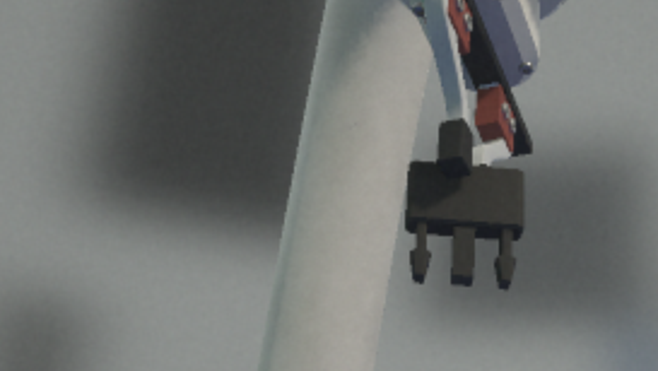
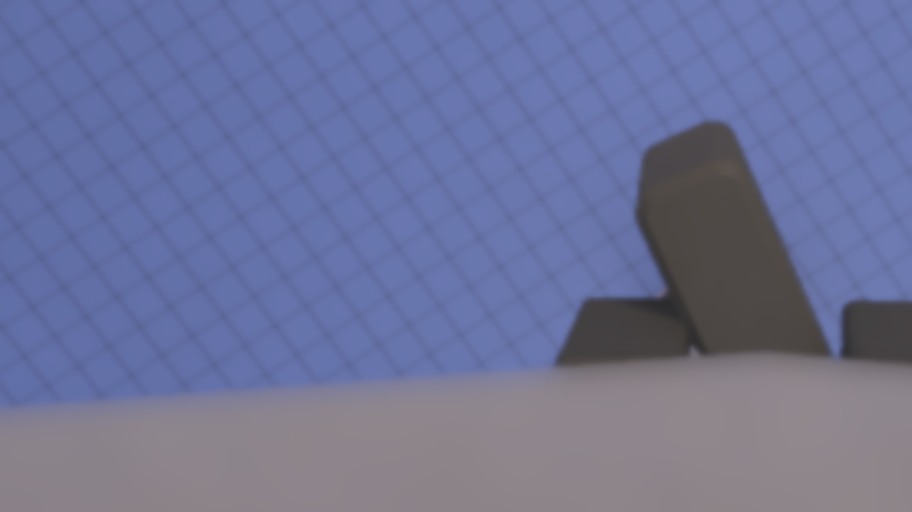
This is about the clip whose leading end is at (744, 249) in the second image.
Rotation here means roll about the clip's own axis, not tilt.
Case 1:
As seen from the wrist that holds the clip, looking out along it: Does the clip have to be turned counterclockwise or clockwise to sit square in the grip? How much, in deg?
clockwise, 24°

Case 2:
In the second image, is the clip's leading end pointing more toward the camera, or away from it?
away

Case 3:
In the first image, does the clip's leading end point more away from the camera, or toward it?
toward
